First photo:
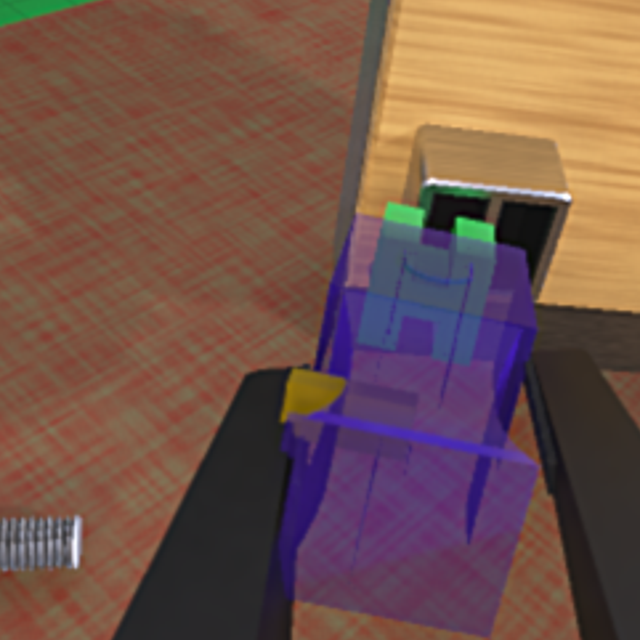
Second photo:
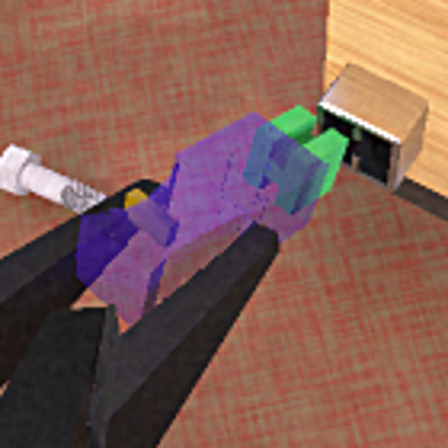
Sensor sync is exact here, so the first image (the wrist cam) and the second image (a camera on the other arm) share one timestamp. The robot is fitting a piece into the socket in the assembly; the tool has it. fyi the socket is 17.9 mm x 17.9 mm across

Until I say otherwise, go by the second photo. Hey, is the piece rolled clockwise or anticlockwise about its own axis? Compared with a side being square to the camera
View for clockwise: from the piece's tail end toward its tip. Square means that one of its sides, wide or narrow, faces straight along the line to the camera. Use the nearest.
Anticlockwise
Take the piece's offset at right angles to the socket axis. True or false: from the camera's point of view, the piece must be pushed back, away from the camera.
False
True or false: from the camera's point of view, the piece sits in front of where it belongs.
False
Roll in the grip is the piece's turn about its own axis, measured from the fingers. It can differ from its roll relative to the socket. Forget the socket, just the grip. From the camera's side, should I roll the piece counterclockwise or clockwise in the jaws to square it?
counterclockwise
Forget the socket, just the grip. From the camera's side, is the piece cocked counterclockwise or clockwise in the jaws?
clockwise
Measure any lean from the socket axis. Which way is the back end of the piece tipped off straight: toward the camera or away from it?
The back end is tipped toward the camera.
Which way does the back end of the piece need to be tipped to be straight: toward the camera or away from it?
The back end needs to be tipped away from the camera.
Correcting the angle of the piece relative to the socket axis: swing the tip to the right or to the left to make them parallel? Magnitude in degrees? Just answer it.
Left, 15°
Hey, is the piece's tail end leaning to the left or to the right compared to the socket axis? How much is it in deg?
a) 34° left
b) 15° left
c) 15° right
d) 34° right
b
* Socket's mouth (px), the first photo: (483, 247)
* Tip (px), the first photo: (429, 261)
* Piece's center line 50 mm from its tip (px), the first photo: (412, 422)
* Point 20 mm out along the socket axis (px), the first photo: (497, 342)
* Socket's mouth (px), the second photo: (355, 149)
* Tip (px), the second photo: (316, 146)
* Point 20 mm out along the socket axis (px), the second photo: (312, 209)
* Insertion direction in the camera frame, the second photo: [0.51, -0.72, 0.46]
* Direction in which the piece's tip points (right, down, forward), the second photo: [0.60, -0.41, 0.69]
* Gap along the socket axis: 4 mm
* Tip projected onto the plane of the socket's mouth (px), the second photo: (325, 134)
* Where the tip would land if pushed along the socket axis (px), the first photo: (428, 243)
